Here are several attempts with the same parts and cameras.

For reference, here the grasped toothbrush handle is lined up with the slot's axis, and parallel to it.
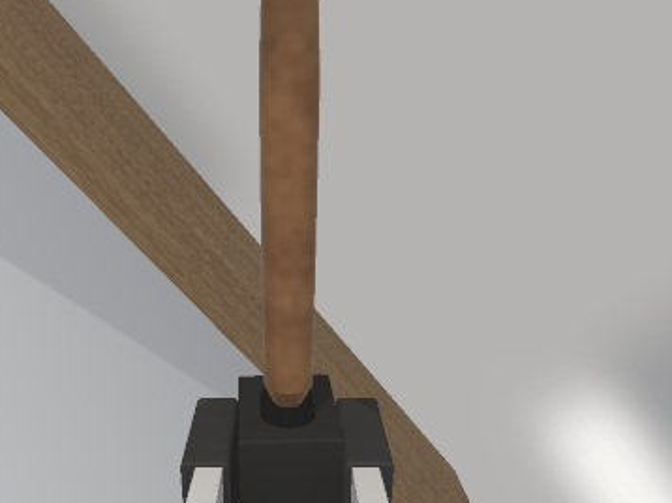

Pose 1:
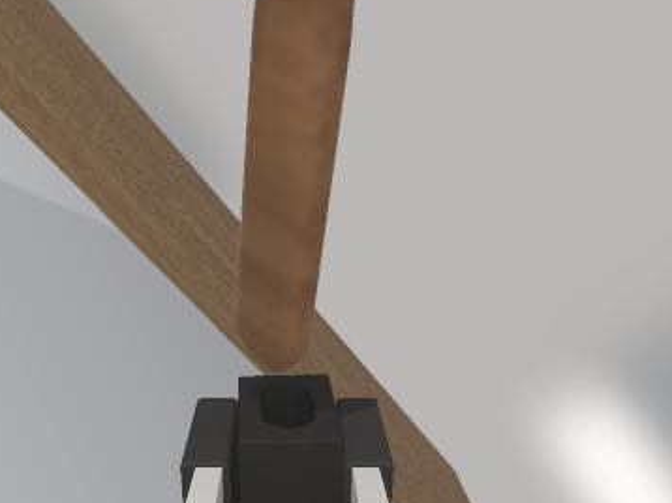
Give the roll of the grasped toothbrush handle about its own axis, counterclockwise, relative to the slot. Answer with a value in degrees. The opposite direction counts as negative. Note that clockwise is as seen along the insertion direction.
36.7

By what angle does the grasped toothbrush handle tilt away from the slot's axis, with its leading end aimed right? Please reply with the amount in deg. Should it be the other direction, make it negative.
-5.1

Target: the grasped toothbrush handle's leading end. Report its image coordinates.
[269, 358]

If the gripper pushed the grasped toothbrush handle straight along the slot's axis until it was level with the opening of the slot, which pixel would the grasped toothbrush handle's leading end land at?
[269, 404]

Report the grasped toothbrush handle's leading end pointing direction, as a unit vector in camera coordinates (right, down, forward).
[-0.10, 0.77, 0.63]
